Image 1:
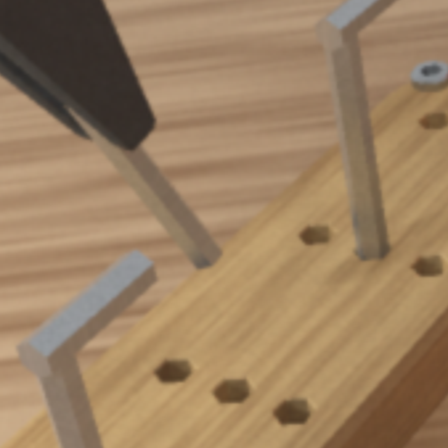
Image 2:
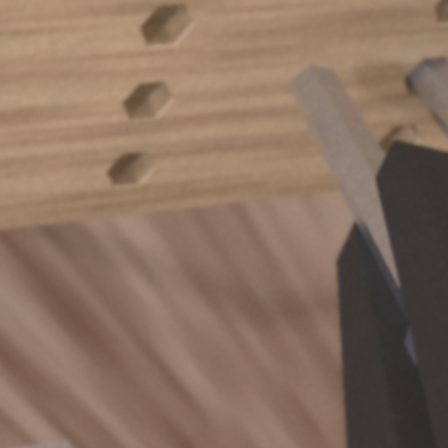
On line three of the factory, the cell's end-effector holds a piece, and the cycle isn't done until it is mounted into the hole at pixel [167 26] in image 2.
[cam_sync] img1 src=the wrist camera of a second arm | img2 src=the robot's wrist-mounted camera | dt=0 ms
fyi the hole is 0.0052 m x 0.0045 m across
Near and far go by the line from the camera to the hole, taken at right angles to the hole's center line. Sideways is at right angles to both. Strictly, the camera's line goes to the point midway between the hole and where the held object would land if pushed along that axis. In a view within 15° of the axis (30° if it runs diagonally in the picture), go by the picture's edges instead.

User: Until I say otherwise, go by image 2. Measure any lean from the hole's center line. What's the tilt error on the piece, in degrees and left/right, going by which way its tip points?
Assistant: 4° right
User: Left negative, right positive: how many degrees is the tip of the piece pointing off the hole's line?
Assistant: 4°
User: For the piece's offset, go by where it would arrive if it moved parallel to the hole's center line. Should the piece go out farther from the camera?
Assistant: No
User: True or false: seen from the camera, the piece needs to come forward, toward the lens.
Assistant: True
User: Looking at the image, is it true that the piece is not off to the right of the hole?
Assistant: No
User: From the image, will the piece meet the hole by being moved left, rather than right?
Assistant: Yes
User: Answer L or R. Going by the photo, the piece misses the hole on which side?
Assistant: R
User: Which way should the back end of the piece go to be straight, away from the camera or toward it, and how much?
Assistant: Away from the camera, 21 degrees.
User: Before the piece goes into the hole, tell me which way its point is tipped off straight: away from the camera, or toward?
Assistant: Away
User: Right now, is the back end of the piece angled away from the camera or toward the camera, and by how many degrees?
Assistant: Toward the camera, 21 degrees
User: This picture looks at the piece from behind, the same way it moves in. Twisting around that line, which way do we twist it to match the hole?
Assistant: Counterclockwise.
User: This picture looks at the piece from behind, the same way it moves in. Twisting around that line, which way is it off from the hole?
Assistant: Clockwise.
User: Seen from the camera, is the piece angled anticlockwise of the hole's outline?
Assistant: No
